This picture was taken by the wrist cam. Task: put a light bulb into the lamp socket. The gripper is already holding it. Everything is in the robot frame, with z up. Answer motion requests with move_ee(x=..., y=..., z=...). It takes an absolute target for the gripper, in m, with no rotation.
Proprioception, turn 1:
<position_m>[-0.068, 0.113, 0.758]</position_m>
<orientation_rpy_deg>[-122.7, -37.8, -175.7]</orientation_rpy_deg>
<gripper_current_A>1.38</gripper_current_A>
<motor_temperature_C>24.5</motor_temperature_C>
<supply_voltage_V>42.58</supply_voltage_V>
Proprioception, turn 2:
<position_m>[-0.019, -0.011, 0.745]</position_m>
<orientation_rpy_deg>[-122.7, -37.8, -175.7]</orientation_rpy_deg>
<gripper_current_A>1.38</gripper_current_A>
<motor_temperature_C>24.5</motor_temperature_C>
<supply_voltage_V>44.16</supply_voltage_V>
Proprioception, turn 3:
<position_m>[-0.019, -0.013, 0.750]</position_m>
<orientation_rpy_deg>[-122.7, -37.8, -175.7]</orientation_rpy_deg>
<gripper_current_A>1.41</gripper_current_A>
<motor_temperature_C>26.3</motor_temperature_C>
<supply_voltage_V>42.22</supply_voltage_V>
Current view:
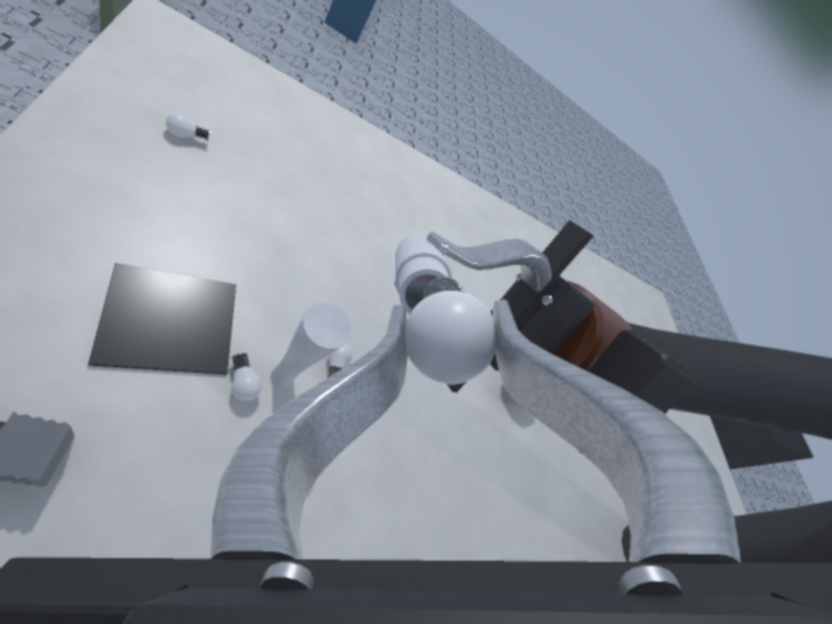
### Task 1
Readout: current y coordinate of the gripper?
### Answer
-0.013 m
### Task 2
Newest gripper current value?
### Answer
1.41 A
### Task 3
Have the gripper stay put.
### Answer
move_ee(x=-0.019, y=-0.013, z=0.750)
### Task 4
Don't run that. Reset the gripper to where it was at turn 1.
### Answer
move_ee(x=-0.068, y=0.113, z=0.758)
